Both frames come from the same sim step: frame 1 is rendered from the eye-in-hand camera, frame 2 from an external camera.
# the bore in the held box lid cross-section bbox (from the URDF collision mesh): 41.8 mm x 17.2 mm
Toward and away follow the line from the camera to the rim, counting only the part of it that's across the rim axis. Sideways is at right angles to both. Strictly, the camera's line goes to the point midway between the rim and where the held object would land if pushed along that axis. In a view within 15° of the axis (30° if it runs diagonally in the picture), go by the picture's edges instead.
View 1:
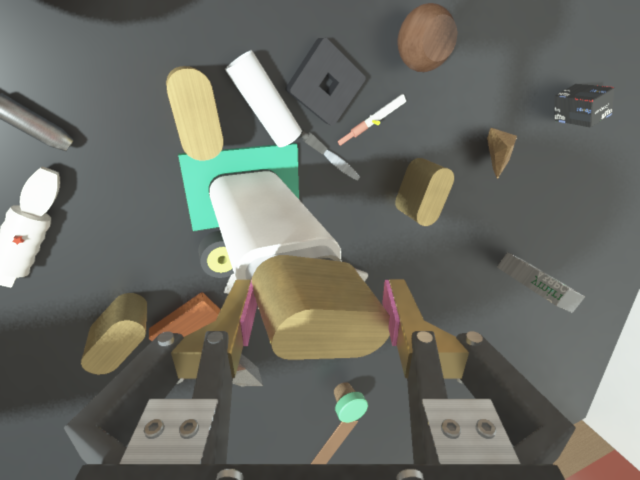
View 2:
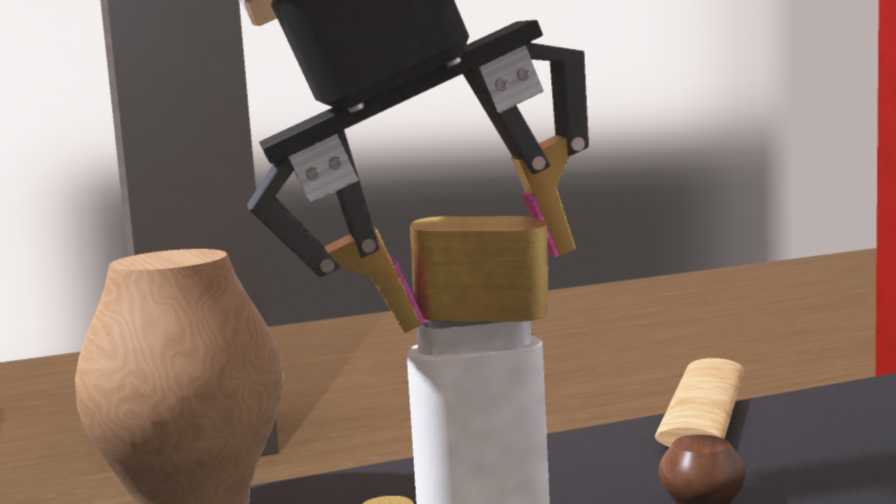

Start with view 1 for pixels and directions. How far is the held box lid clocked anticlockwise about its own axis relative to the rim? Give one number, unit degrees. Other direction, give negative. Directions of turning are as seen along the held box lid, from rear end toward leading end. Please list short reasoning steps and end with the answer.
Across its leading end, its midline runs from [252, 275] to [352, 284]
Matched to the rim, that would run from [250, 292] to [357, 268]
So it's rolled about 21° clockwise
Final answer: -21
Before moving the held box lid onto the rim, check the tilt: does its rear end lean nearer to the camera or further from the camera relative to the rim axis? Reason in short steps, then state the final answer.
If it were straight, the held box lid would be seen about 38° from end-on
It's seen about 43° from end-on
Its rear end leans 43 - 38 = 5° further from the camera, so its leading end points nearer to the camera
Final answer: further
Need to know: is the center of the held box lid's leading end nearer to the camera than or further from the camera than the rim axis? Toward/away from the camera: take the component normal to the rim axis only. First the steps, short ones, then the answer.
View 1: leading end at [306, 280], rim at [297, 277]
View 2: leading end at [480, 311], rim at [473, 320]
Let g be the gap along the axis, d the offset away from view 1's camera, and s the offset to the right in view 1
s ≈ 2.4 mm
In view 1 it looks 2.9 mm out along the axis: 0.61 g + 0.79 d - 0.01 s = 2.9
In view 2 it looks 2.8 mm out along the axis: 0.97 g - 0.18 d + 0.14 s = 2.8
Solving: g = 2.8 mm, d = 1.5 mm
Final answer: further
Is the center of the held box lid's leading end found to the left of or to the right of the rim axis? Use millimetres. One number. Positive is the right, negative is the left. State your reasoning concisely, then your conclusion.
Leading end at [306, 280], rim at [297, 277]
Gap along the axis ≈ 2.8 mm
Pushed straight on, it lands at [304, 276]
Its miss has a component of 5.8 px to the right
Scale that way ≈ 2.41 px/mm
Offset = 5.8 / 2.41 = 2.4 mm
Final answer: +2.4
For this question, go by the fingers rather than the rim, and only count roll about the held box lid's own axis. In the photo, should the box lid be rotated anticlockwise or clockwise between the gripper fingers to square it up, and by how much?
It should be rotated 22° anticlockwise between the fingers.
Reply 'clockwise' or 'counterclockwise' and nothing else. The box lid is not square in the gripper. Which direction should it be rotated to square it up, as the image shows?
counterclockwise
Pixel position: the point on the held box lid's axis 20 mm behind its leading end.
[324, 312]
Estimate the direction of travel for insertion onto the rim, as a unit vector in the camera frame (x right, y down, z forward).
[-0.36, -0.44, 0.82]
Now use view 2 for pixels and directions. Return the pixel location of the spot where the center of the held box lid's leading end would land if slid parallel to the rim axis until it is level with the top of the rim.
[481, 319]
